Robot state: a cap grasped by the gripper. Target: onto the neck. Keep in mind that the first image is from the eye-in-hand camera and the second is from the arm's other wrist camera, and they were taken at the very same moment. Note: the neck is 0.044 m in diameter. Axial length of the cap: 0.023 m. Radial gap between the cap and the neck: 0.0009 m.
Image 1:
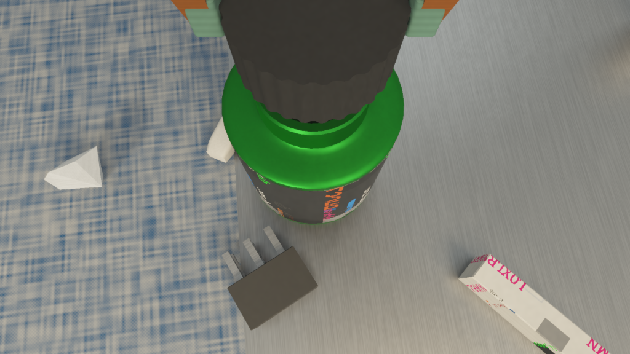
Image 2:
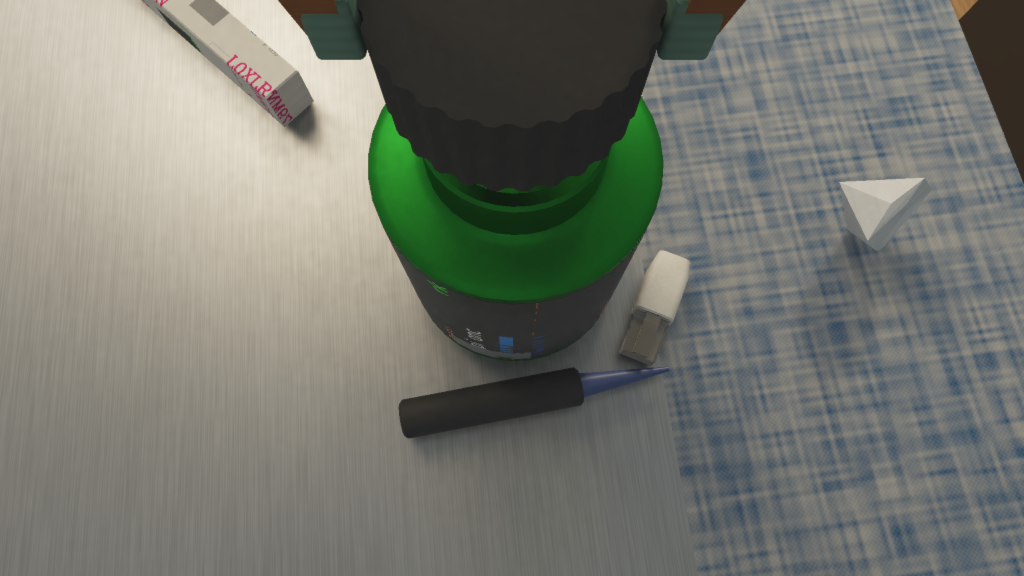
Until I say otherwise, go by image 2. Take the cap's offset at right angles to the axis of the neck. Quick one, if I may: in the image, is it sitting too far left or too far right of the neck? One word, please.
left
